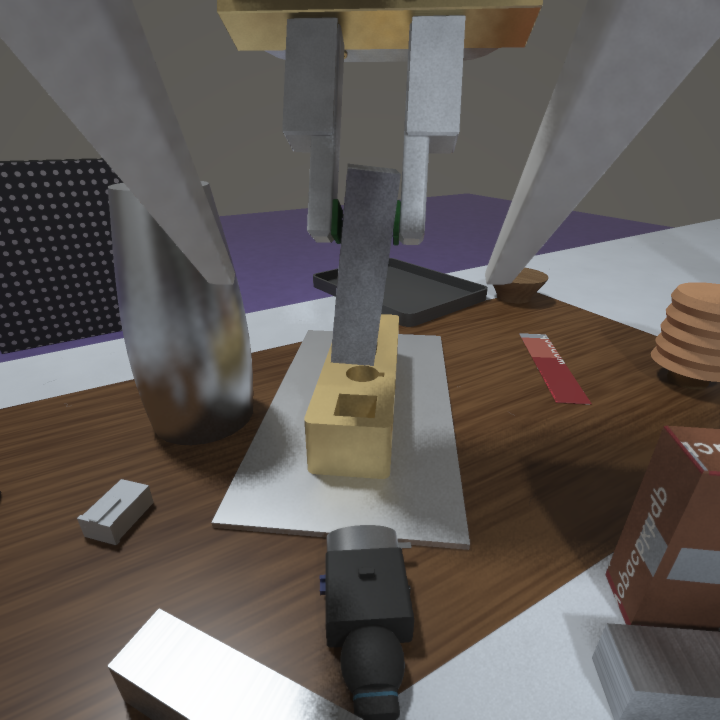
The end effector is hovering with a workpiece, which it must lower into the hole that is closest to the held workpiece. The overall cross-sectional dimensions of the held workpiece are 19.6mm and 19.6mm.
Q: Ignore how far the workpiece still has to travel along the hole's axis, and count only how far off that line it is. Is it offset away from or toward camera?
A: Toward

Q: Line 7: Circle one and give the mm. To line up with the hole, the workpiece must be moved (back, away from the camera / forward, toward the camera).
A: Back, away from the camera, 3.3 mm

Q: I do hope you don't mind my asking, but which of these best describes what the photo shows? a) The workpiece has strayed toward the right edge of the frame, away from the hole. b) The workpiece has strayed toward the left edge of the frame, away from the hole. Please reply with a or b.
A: b

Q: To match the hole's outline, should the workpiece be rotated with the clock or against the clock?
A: with

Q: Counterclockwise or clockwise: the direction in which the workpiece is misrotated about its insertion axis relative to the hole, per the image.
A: counterclockwise

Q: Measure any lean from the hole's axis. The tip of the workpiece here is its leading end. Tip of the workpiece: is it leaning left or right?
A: Left.

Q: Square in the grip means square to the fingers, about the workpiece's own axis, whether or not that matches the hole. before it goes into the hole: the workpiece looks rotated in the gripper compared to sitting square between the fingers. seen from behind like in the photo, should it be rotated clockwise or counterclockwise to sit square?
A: clockwise

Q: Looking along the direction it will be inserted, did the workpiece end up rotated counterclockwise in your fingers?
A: Yes

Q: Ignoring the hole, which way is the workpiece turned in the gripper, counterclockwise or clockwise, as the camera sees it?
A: It's turned counterclockwise in the gripper.
